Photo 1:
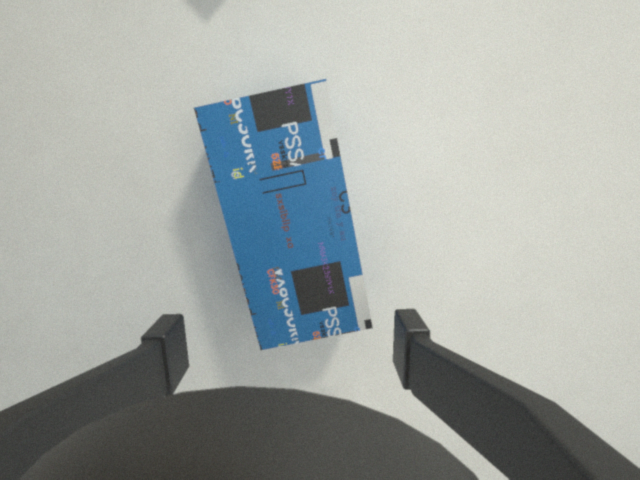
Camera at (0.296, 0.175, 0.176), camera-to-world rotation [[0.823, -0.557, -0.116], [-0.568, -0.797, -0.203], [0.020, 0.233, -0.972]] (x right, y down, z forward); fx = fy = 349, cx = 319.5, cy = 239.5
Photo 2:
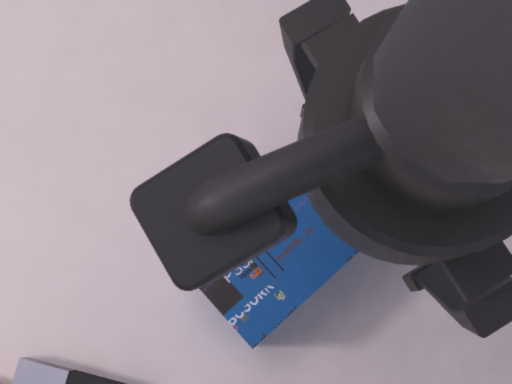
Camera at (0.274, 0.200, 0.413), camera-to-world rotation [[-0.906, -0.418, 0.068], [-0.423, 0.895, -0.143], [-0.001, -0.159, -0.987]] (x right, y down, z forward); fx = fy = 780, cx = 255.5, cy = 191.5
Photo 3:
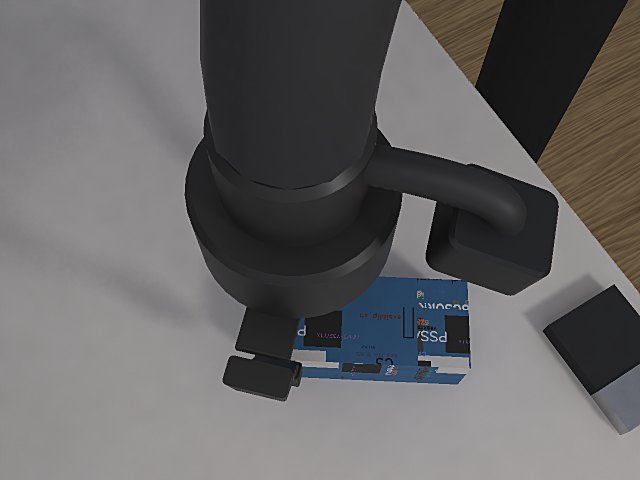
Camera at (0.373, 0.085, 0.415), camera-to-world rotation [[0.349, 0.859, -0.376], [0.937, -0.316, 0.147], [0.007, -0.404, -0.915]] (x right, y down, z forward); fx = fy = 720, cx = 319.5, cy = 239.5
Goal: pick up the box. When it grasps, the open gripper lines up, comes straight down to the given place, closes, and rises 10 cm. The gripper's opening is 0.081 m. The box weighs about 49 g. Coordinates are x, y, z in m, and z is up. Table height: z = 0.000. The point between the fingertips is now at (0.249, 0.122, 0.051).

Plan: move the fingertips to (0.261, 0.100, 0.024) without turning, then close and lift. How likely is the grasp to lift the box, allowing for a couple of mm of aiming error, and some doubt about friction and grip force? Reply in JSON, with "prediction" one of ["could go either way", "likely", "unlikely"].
{"prediction": "unlikely"}

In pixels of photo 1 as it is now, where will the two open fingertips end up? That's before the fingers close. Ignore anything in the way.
(258, 332) and (426, 328)

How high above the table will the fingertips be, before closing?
0.024 m

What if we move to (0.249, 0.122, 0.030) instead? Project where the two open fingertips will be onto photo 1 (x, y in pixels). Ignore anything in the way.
(204, 316) and (382, 312)

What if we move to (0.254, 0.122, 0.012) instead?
(223, 294) and (385, 291)
